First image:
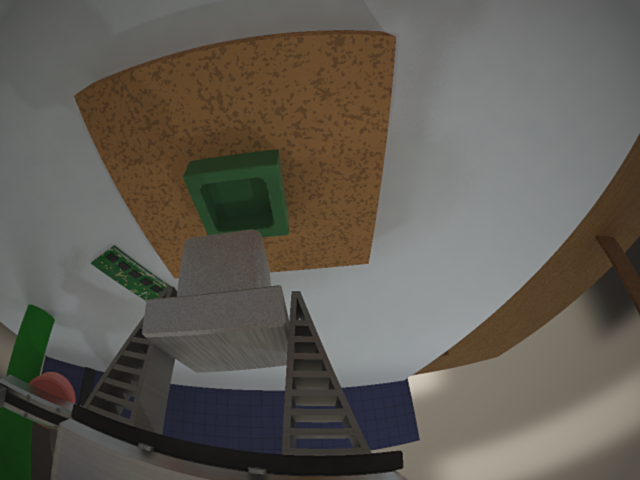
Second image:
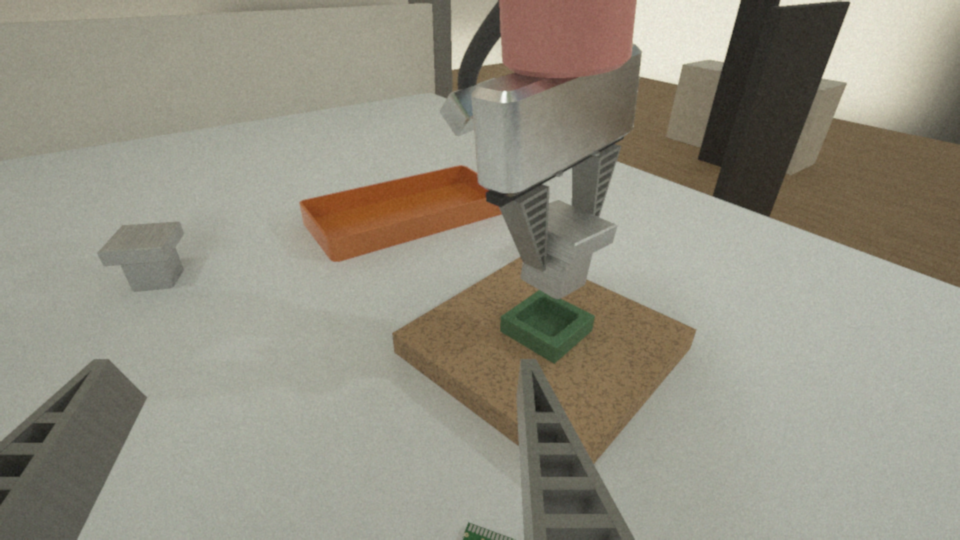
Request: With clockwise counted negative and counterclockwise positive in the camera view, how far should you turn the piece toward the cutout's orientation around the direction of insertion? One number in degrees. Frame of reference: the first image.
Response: +1.9°

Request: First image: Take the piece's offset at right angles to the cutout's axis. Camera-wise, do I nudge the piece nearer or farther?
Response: nearer

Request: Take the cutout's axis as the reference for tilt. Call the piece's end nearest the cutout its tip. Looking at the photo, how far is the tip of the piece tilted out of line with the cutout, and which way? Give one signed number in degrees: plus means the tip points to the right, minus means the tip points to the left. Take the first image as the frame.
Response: -5.4°
